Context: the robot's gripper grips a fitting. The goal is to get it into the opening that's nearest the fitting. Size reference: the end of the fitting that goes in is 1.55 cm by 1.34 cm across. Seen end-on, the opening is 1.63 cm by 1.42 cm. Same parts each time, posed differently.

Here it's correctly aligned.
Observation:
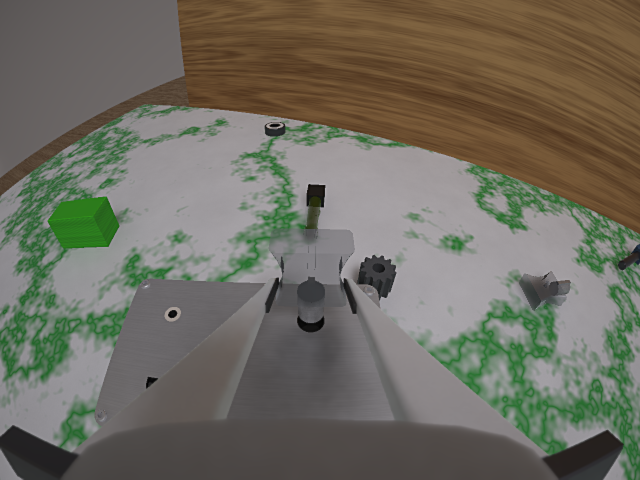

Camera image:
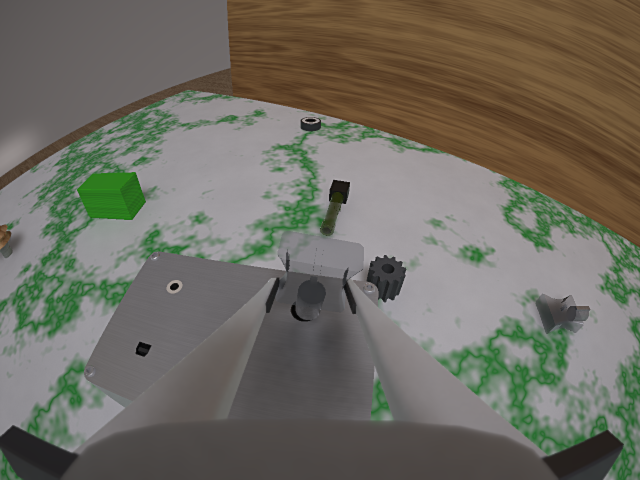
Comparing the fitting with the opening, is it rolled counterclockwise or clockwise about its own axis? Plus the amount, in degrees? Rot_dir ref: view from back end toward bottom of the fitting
counterclockwise, 3 deg
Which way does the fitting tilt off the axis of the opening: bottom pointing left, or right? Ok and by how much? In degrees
left, 6 deg
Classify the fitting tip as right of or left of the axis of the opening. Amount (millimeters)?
right, 2 mm
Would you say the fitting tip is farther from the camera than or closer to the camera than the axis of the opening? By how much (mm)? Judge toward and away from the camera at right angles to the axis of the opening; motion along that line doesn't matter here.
closer, 1 mm
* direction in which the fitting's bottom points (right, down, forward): [-0.15, 0.61, 0.78]
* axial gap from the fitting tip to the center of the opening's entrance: 3 mm

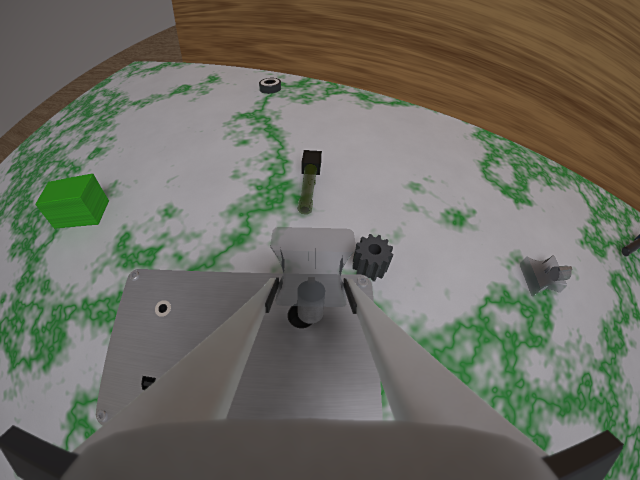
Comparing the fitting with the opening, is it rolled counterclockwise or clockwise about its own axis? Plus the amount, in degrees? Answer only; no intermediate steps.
0 deg
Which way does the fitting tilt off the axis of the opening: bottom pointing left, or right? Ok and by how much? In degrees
left, 1 deg
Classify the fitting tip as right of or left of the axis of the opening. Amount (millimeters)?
right, 5 mm
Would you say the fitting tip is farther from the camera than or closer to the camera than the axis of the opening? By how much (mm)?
0 mm
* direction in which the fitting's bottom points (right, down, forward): [-0.05, 0.73, 0.68]
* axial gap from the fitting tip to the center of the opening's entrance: 3 mm

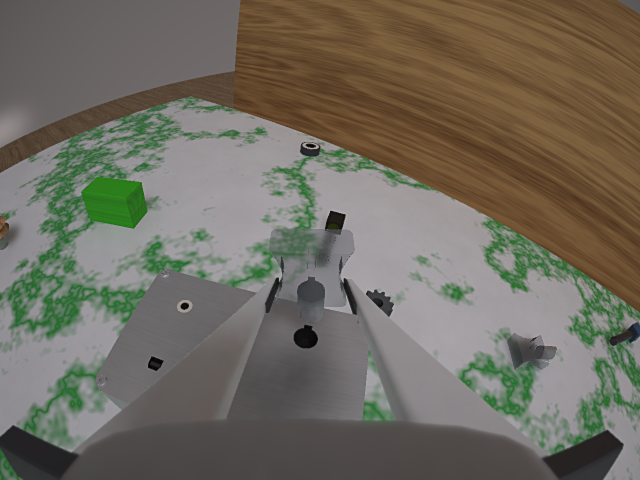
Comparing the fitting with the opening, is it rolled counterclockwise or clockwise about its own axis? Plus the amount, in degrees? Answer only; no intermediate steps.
counterclockwise, 10 deg
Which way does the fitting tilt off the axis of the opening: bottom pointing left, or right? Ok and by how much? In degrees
right, 6 deg
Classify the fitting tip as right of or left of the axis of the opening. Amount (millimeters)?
0 mm
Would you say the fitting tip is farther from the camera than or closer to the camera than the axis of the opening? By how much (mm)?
closer, 3 mm
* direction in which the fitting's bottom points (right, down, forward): [-0.04, 0.71, 0.70]
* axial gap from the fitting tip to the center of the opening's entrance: 31 mm

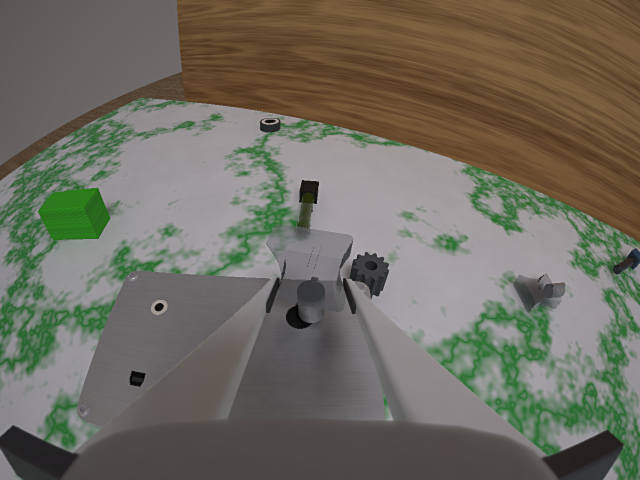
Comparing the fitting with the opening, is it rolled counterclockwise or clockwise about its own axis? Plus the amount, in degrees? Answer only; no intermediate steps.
clockwise, 13 deg
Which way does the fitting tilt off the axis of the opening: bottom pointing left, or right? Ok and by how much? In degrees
right, 3 deg
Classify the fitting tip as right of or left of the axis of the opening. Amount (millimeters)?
right, 6 mm
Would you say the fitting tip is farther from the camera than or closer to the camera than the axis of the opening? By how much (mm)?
farther, 1 mm
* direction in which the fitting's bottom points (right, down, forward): [-0.02, 0.71, 0.70]
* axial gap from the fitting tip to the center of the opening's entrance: 2 mm
